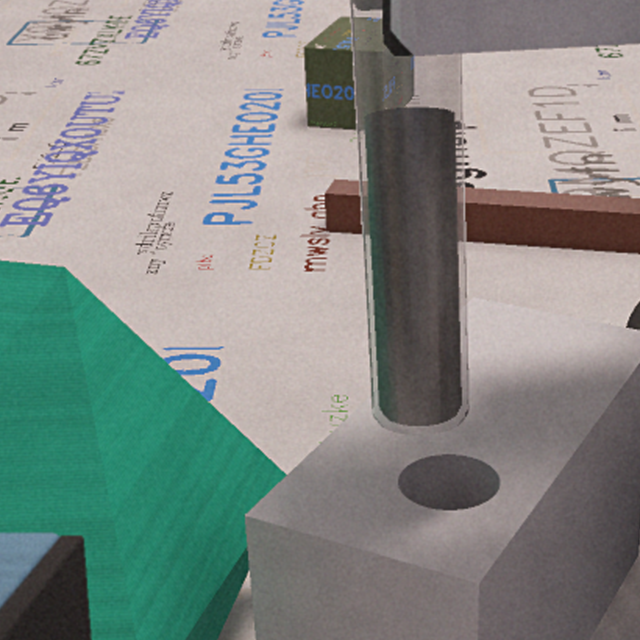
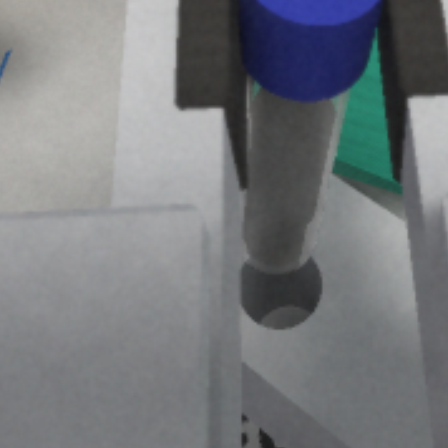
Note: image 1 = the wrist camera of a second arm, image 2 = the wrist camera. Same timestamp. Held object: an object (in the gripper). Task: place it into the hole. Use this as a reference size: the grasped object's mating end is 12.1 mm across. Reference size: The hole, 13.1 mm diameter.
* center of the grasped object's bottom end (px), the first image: (421, 417)
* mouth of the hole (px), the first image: (449, 481)
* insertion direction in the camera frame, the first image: [0.01, 0.86, 0.51]
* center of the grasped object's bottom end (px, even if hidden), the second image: (274, 236)
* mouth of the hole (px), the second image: (279, 285)
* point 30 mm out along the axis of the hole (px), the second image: (266, 203)
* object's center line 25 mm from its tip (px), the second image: (286, 159)
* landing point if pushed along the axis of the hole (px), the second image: (278, 261)
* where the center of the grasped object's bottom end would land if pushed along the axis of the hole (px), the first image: (421, 484)
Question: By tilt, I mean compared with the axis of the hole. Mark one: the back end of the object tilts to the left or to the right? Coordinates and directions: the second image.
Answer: right
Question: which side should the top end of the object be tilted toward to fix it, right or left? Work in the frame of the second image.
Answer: left
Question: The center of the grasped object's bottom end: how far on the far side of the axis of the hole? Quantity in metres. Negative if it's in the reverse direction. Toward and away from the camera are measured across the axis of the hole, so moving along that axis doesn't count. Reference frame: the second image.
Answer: 0.0036
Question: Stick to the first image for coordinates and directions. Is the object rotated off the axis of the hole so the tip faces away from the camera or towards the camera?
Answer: towards
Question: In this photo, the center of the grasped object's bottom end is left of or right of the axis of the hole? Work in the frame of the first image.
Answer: left
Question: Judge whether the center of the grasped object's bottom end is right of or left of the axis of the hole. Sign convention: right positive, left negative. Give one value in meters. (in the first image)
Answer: -0.0035
